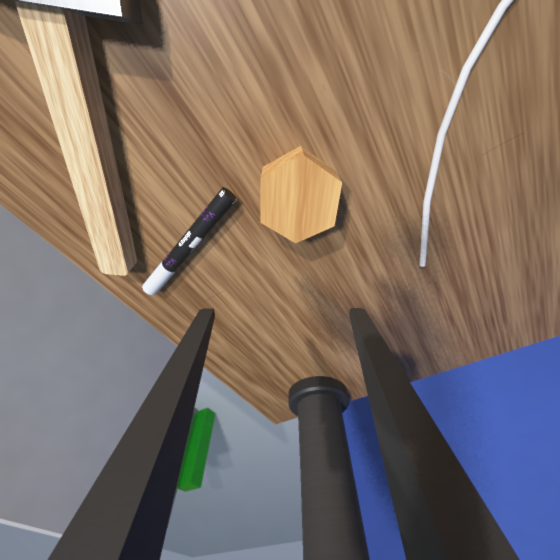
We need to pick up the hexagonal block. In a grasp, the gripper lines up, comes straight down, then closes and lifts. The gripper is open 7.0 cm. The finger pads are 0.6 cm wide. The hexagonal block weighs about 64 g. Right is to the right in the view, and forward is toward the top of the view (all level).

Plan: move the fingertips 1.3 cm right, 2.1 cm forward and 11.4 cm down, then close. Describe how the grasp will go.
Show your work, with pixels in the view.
Open fingertips: (254, 197) and (340, 196)
Their height above the table: 2.1 cm
Way in: clear.
The fingers overlap it by 1.3 cm from their tips.
Width at the pads: 6.0 cm
Once gripped, the pads press on it head-on.
Weight: about 64 g
Center of mass: (298, 195), 0.1 cm horizontally from the middle of where it's gripped
The pads can hold that.
Answer: It's held firmly, and lifts cleanly.

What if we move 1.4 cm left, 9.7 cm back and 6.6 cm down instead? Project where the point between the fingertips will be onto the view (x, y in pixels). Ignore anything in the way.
(266, 341)

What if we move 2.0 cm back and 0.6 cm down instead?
(281, 330)

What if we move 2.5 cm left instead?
(234, 311)

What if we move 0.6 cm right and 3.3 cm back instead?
(291, 353)

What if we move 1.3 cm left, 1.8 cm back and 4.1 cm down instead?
(262, 290)

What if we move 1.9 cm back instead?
(281, 336)

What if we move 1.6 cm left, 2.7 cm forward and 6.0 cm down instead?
(257, 216)

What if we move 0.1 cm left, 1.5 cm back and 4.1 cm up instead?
(279, 401)
